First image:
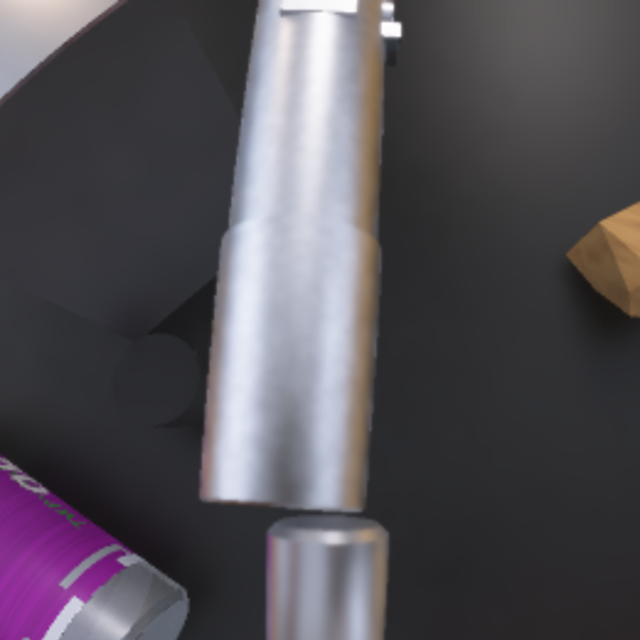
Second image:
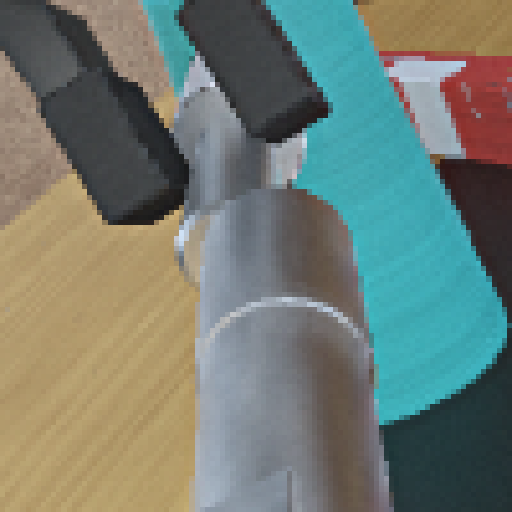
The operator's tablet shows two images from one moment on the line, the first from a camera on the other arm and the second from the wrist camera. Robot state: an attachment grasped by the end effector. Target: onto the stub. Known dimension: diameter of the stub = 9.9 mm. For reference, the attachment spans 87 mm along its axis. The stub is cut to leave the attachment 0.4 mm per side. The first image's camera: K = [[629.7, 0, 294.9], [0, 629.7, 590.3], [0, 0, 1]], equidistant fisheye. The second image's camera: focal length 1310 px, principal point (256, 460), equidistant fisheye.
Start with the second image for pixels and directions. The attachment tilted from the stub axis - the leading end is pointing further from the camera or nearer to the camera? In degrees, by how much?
7.3 degrees nearer
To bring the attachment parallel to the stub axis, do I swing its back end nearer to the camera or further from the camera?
nearer
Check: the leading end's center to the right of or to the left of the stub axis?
right
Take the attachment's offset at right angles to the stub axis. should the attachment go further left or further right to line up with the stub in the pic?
further left
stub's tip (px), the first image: (328, 522)
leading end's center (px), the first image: (282, 505)
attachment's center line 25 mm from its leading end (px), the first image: (303, 228)
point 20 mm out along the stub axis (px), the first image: (332, 276)
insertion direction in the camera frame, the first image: [-0.01, 0.97, 0.26]
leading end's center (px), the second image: (278, 255)
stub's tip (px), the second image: (228, 252)
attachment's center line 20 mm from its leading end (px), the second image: (283, 361)
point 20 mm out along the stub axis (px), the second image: (223, 327)
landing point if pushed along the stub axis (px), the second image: (277, 252)
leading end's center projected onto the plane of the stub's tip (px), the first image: (282, 517)
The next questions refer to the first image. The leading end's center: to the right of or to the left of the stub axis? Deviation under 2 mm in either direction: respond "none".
left
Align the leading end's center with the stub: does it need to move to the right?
yes
